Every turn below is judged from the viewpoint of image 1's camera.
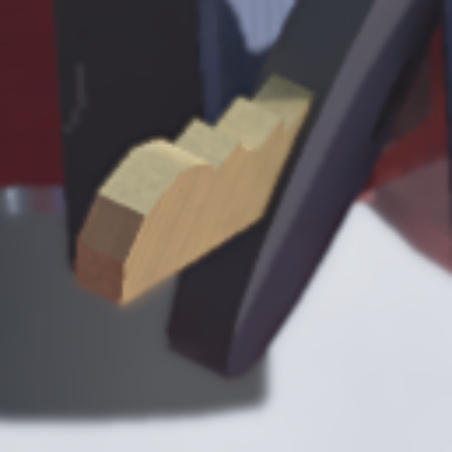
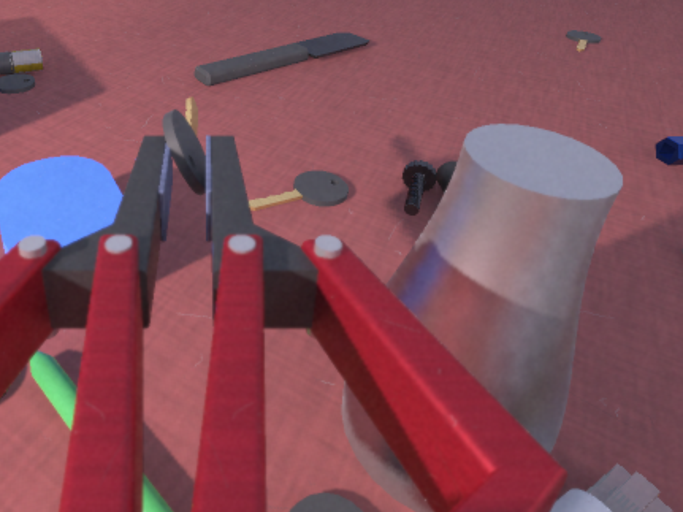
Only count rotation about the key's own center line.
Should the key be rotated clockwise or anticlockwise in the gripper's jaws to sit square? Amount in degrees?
27 deg anticlockwise
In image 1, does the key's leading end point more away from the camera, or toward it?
toward
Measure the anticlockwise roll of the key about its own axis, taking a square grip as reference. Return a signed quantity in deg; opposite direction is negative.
-27
